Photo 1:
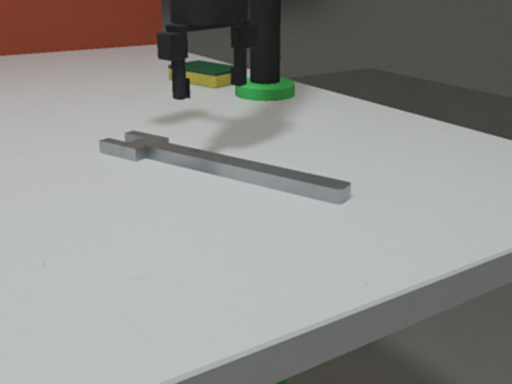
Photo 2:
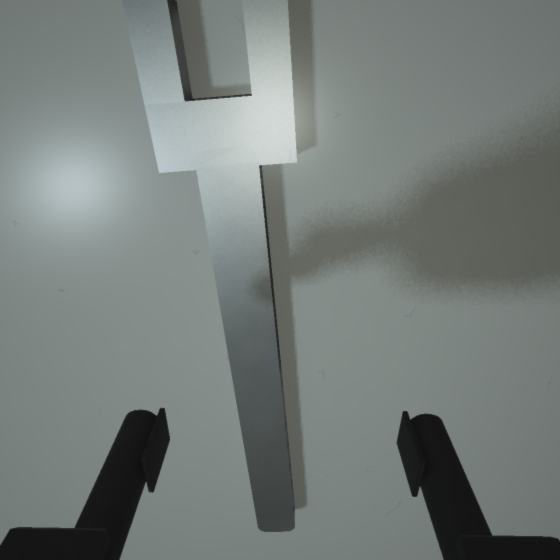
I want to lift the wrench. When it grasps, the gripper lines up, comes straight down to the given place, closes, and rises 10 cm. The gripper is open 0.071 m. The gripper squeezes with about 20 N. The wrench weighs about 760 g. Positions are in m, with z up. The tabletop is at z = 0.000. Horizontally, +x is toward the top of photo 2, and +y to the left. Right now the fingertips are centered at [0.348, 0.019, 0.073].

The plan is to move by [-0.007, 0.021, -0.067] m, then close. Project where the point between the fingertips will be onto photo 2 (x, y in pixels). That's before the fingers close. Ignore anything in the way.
[238, 322]

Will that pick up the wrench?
Yes
